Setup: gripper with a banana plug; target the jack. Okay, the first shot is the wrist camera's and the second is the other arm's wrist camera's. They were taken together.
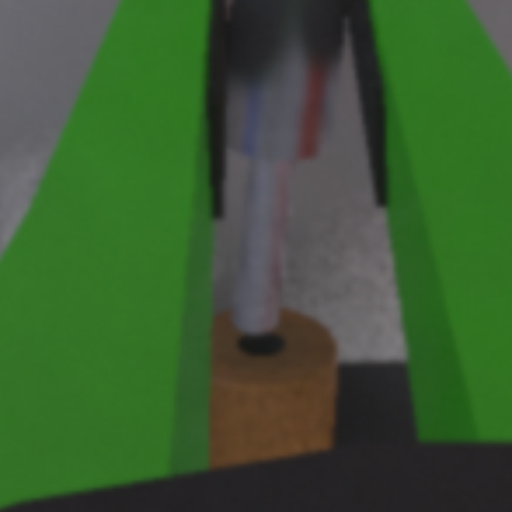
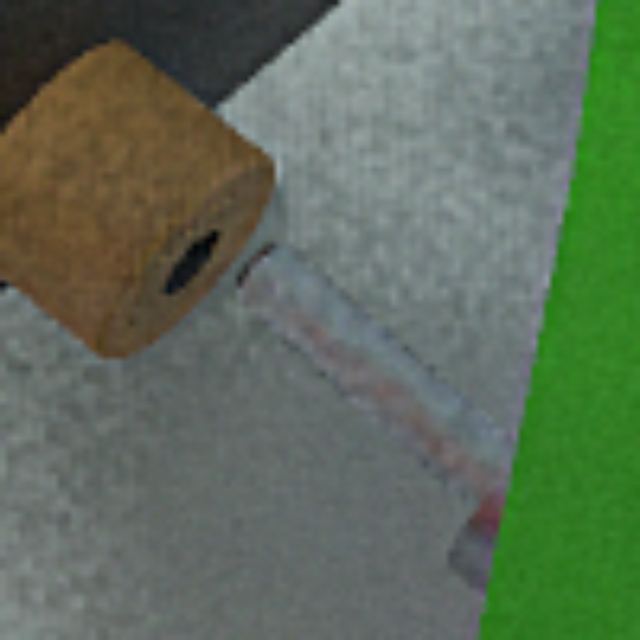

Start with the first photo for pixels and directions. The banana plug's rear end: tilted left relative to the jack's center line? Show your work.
Tip at [254, 326]
20 mm back along its center line: [277, 114]
If it were straight, that would be at [264, 113]
The difference has a component of 13.3 px right
At about 11.78 px/mm, that's 13.3 / 11.78 = 1.1 mm
Its rear end leans asin(1.1 / 20) = 3° that way, so its tip points left
=> no
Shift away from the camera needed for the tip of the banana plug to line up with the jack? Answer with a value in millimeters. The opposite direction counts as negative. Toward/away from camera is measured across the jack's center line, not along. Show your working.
The first photo: tip at [254, 326], jack at [261, 344]
The second photo: tip at [255, 265], jack at [191, 262]
Let g be the gap along the axis, d the offset away from the first photo's camera, and s the offset to the right in the first photo
s ≈ -0.7 mm
In the first photo it looks 1.4 mm out along the axis: 0.86 g + 0.52 d = 1.4
In the second photo it looks -1.9 mm across the axis (down is positive): 0.54 d + 0.84 s = -1.9
Solving: g = 3.1 mm, d = -2.4 mm
=> 2.4
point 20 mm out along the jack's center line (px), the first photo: [271, 136]
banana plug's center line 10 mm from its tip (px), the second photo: [399, 391]
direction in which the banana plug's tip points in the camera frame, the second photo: [-0.62, -0.64, 0.45]
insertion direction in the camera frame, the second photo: [-0.66, -0.61, 0.43]
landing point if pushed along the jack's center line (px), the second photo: [208, 228]
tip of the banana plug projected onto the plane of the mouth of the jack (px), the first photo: [252, 359]
